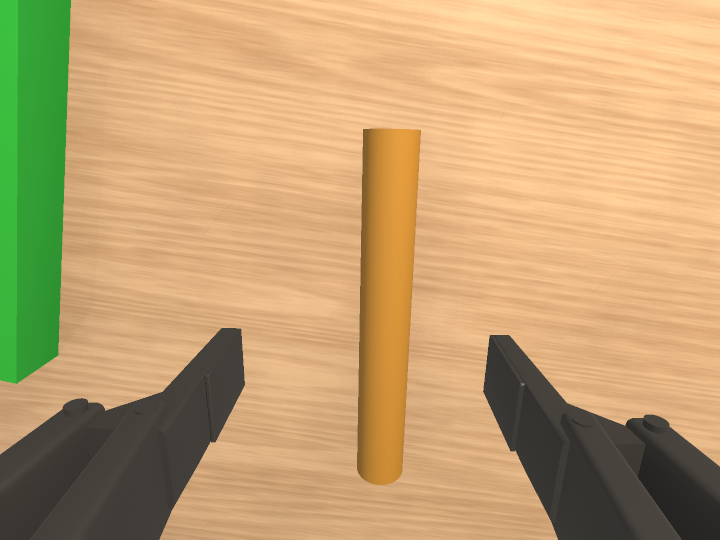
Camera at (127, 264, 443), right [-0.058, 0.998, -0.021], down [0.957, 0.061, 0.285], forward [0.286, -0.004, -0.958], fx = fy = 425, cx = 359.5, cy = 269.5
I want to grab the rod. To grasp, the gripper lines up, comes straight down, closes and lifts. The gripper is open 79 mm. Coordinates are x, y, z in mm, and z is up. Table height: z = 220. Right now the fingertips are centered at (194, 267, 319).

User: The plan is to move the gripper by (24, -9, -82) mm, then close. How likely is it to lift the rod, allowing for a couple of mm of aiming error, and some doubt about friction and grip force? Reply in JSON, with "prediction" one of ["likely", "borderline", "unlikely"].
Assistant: {"prediction": "borderline"}

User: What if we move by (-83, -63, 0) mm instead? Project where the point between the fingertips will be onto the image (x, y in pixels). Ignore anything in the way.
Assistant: (150, 69)

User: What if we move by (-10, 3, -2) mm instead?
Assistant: (375, 330)

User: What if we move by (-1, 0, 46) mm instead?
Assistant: (362, 456)

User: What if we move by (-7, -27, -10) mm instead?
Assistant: (288, 322)

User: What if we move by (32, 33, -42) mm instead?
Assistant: (434, 384)

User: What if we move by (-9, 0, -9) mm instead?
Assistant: (367, 324)
